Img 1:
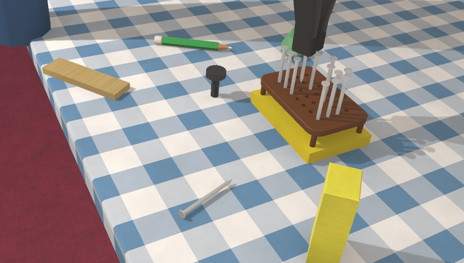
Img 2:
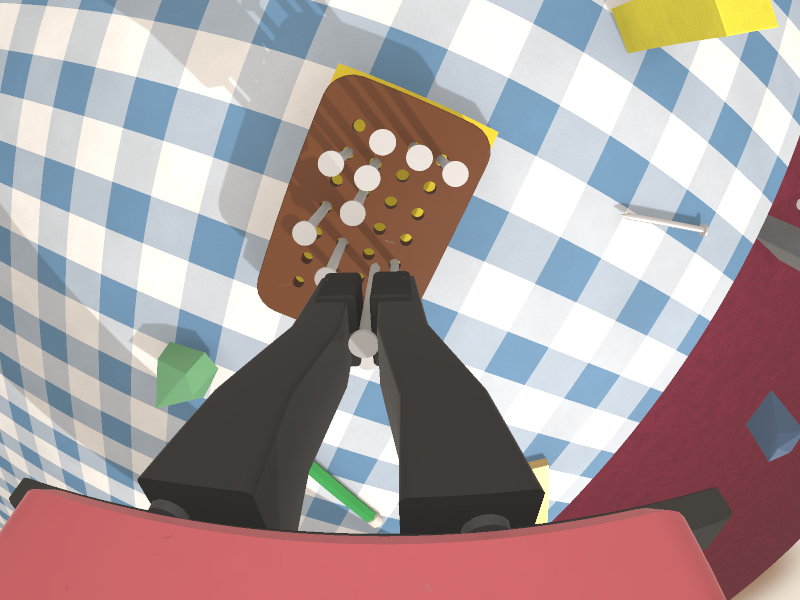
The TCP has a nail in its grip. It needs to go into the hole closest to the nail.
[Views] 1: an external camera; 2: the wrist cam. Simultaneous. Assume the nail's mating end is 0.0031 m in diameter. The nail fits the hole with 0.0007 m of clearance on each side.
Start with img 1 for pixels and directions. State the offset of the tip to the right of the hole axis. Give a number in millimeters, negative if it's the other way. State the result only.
-1.4
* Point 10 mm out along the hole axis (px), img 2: [366, 263]

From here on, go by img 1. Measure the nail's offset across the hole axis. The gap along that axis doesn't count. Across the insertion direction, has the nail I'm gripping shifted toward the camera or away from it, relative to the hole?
It has shifted toward the camera.

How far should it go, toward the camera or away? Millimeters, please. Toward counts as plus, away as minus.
-2.9 mm
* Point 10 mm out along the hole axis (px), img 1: [302, 81]
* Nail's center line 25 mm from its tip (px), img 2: [371, 293]
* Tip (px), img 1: [300, 82]
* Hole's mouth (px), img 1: [300, 90]
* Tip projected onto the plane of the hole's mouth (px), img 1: [299, 91]
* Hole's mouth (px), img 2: [368, 254]
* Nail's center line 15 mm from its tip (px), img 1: [303, 67]
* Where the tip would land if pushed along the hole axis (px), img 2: [377, 253]
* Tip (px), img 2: [375, 263]
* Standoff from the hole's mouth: 10.1 mm
